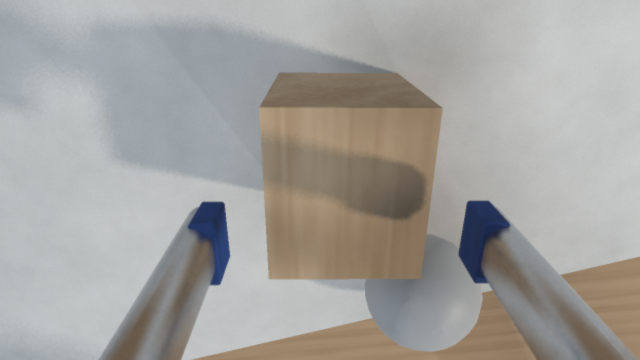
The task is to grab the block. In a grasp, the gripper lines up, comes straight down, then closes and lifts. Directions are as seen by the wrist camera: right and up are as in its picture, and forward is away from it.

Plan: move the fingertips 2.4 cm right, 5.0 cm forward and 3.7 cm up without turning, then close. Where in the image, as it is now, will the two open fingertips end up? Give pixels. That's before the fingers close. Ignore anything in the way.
(303, 137) and (474, 136)

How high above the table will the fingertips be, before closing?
3.9 cm

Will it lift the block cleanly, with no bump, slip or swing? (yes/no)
no

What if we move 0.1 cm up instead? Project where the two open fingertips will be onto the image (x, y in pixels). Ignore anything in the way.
(227, 227) and (461, 226)

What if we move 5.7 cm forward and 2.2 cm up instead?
(255, 170) and (420, 169)

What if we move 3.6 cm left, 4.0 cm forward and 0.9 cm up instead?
(167, 197) and (349, 196)
